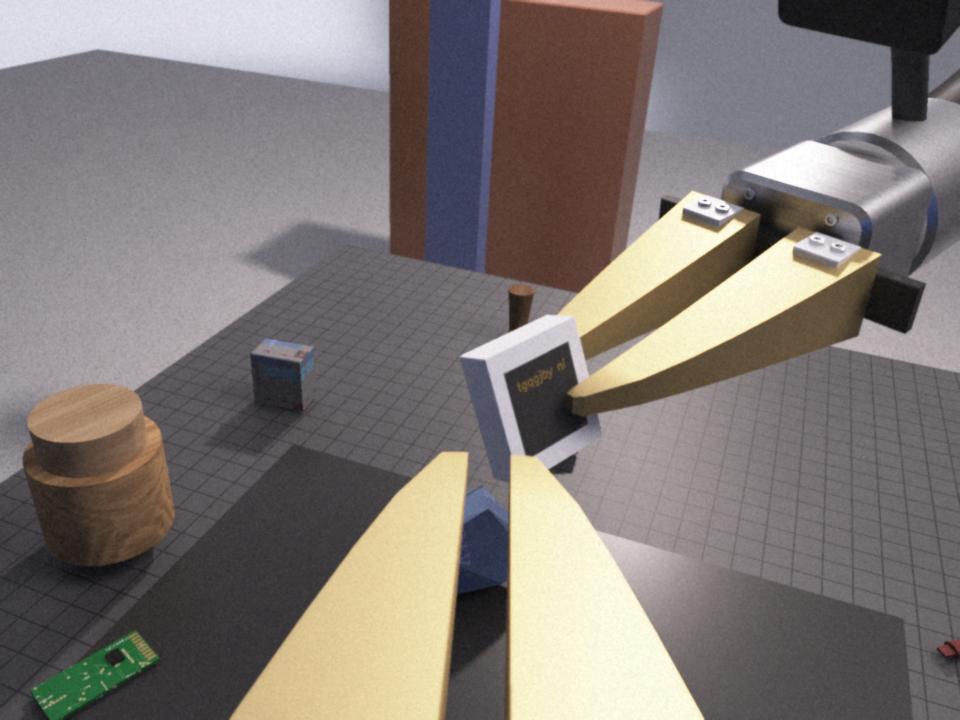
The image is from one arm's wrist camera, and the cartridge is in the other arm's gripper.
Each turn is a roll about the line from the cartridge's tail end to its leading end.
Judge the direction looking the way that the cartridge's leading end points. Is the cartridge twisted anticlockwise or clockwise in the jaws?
Clockwise

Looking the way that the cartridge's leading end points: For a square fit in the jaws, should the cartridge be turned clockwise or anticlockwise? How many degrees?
Anticlockwise, 22 degrees

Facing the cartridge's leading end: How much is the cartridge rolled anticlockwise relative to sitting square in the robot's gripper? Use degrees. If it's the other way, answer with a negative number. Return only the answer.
22

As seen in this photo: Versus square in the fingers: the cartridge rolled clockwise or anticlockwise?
Anticlockwise
